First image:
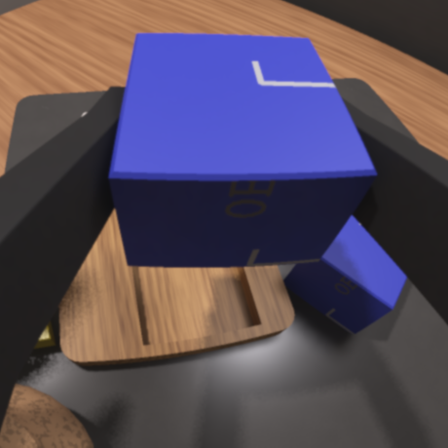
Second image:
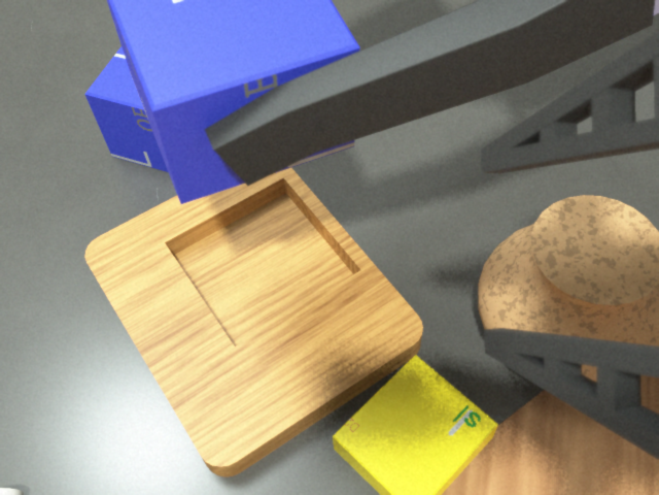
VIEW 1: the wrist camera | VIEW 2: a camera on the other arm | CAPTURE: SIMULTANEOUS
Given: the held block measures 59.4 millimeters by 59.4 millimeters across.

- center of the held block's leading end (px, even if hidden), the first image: (220, 191)
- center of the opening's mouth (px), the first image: (192, 283)
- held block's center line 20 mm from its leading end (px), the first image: (226, 154)
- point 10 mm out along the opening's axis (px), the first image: (194, 277)
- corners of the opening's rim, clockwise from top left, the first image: (128, 241), (231, 229), (261, 324), (143, 345)
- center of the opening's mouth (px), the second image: (261, 256)
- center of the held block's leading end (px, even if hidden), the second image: (239, 110)
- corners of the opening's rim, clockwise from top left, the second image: (164, 242), (283, 177), (361, 270), (234, 346)
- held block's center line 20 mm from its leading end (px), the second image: (233, 69)
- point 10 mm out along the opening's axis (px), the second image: (258, 243)
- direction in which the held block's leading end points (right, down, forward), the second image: [-0.01, 0.50, 0.87]
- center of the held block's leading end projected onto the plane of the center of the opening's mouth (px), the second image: (269, 257)
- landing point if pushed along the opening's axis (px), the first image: (188, 288)

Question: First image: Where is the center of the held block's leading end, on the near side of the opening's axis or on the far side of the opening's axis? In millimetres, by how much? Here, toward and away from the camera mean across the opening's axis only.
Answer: 3.6 mm to the near side

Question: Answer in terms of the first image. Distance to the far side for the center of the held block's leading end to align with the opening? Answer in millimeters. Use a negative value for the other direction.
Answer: 3.6

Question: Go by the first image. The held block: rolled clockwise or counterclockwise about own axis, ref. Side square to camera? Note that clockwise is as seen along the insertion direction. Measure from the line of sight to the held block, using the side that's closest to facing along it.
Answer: counterclockwise

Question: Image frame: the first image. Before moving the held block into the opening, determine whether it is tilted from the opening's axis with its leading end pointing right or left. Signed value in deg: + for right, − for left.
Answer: 4

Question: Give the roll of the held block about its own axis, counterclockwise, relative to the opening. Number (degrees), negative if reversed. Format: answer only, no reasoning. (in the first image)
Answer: -11

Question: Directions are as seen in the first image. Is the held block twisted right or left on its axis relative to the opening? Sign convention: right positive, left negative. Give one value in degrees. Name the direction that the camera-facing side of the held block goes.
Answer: -11

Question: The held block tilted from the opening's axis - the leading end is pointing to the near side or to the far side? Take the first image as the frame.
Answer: far side

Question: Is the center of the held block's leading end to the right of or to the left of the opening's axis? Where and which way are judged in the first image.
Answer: left

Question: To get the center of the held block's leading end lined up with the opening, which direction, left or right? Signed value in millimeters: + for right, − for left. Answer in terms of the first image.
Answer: 1.3

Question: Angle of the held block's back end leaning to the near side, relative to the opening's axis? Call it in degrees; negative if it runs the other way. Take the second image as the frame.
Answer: 4

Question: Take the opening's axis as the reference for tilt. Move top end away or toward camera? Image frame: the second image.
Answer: away
